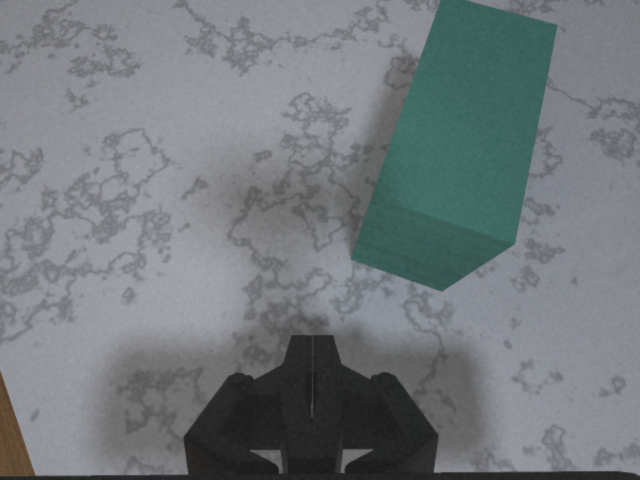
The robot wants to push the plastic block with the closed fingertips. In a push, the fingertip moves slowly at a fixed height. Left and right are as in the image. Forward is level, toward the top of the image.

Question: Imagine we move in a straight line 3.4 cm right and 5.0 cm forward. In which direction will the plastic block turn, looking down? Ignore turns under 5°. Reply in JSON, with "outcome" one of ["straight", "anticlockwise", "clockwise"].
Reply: {"outcome": "straight"}

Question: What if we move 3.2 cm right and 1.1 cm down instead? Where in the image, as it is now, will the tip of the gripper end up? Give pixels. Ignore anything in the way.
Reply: (392, 360)

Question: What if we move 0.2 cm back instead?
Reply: (312, 364)

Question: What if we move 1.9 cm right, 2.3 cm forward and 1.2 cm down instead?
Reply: (358, 303)

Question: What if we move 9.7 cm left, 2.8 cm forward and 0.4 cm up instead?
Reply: (58, 279)

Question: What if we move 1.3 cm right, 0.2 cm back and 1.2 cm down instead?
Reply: (345, 366)

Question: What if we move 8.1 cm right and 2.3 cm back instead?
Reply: (541, 427)
